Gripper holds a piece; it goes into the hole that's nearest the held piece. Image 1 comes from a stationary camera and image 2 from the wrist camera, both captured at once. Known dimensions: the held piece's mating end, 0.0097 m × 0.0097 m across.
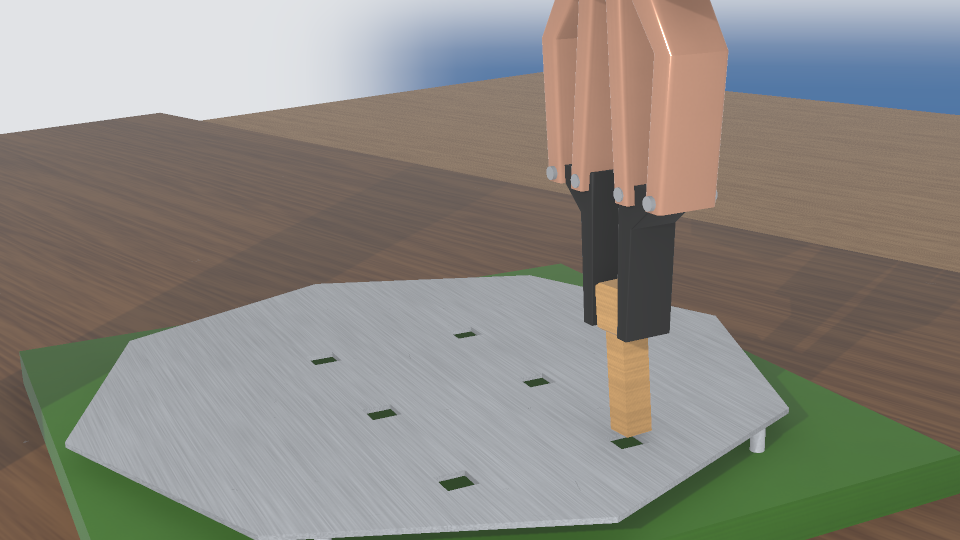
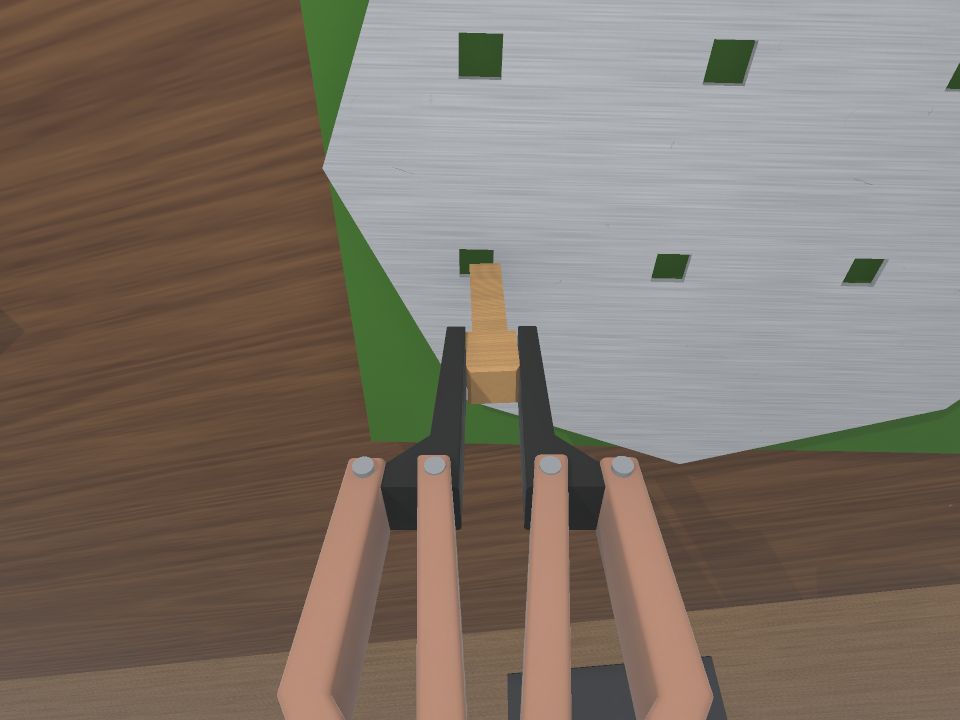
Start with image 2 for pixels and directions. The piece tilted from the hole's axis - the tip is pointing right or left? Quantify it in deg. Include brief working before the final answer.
Tip at (485, 276)
50 mm back along its center line: (493, 385)
If it were straight, that would be at (484, 390)
The difference has a component of 8.8 px right
At about 3.83 px/mm, that's 8.8 / 3.83 = 2.3 mm
Its rear end leans asin(2.3 / 50) = 3° that way, so its tip points left
Final answer: left, 3 degrees

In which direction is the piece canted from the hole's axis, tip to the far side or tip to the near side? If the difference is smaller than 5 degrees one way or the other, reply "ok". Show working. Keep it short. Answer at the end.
Tip at (485, 276)
50 mm back along its center line: (493, 385)
If it were straight, that would be at (484, 390)
The difference has a component of 4.5 px to the near side
At about 2.63 px/mm, that's 4.5 / 2.63 = 1.7 mm
Its rear end leans asin(1.7 / 50) = 2° that way, so its tip points to the far side
Final answer: ok

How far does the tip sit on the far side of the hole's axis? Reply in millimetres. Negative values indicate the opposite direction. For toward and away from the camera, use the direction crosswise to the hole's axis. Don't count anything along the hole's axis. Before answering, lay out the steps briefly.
Image 2: tip at (485, 276), hole at (476, 263)
Image 1: tip at (631, 429), hole at (626, 439)
Let g be the gap along the axis, d the offset away from image 2's camera, and s the offset to the right in image 2
s ≈ 2.9 mm
In image 2 it looks 3.9 mm out along the axis: 0.58 g + 0.82 d - 0.01 s = 3.9
In image 1 it looks 3.4 mm out along the axis: 0.91 g + 0.23 d + 0.34 s = 3.4
Solving: g = 1.8 mm, d = 3.5 mm
Final answer: +3.5

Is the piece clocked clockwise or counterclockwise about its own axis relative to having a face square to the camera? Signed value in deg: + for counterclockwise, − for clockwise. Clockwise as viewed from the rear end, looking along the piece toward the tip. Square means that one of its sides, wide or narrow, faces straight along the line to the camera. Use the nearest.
-3
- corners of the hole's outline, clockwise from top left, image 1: (604, 437), (631, 430), (650, 442), (621, 449)
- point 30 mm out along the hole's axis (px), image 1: (627, 354)
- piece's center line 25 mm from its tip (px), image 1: (627, 358)
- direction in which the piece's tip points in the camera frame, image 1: [0.07, 0.96, 0.25]
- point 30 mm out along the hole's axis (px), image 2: (474, 325)
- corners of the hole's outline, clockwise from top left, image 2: (459, 249), (493, 249), (492, 278), (459, 277)
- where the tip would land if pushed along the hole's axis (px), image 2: (485, 273)
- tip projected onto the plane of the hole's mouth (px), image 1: (631, 434)
